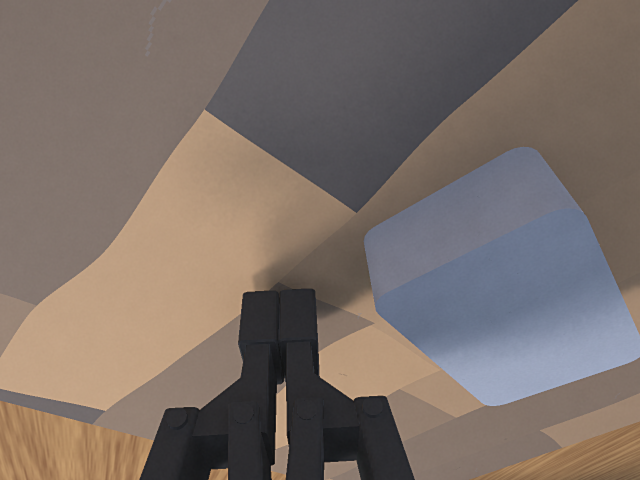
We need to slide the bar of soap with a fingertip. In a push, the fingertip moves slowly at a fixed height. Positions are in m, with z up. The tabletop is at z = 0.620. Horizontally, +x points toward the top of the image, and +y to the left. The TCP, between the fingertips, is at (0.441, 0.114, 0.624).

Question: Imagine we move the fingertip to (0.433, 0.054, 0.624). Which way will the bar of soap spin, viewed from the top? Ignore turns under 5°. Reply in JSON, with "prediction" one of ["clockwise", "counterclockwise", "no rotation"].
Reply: {"prediction": "counterclockwise"}

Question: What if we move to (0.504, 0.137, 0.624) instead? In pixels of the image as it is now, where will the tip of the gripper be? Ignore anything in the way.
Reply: (152, 138)

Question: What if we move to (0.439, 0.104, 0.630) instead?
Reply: (315, 331)

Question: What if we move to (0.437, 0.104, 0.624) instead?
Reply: (313, 320)

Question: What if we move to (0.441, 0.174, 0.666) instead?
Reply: (24, 466)

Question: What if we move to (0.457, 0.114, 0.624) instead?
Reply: (278, 280)
